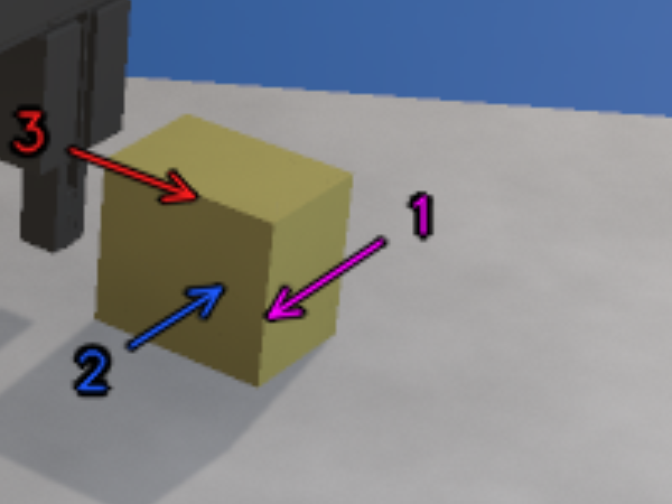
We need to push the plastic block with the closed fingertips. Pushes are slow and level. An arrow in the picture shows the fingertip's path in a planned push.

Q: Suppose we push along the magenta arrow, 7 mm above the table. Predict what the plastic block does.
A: It slides, and turns clockwise by about 40° (seen from above).
